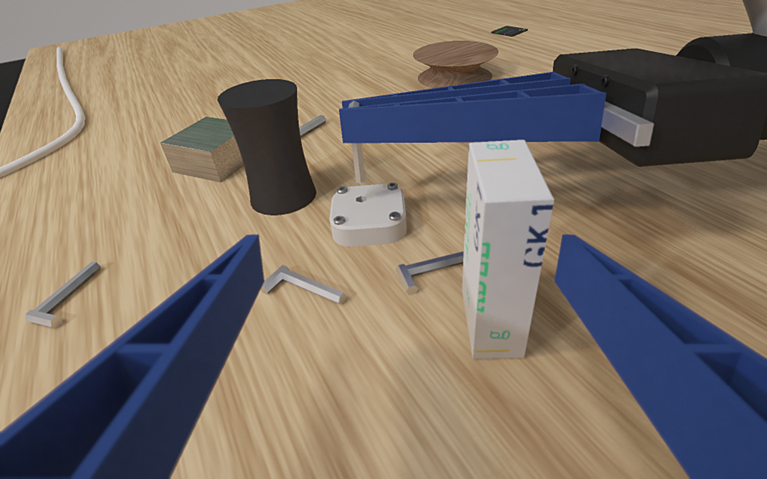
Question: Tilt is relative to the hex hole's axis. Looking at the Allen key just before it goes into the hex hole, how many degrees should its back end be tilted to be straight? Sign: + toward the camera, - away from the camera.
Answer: +10°

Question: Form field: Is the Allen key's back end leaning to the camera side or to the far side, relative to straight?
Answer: The back end leans 10° to the far side.

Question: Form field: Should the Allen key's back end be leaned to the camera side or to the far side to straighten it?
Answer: The back end should be leaned 10° to the camera side.

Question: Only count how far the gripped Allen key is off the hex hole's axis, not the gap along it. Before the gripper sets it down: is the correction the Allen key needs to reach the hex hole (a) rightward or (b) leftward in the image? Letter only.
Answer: b
